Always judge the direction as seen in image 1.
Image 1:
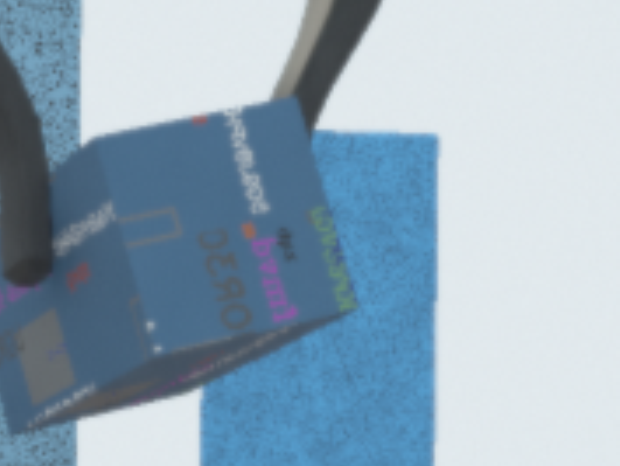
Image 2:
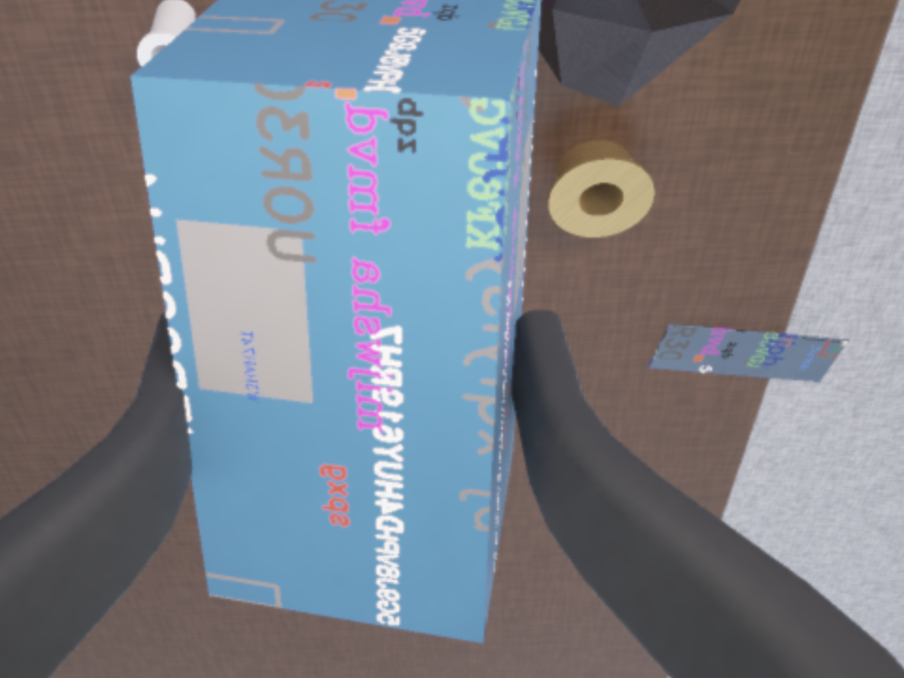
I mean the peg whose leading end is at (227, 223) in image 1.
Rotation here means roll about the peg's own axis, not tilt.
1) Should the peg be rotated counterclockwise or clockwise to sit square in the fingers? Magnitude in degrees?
13° clockwise
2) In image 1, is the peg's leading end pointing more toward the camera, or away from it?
Toward
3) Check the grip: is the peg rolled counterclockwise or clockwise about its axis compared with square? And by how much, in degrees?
13° counterclockwise
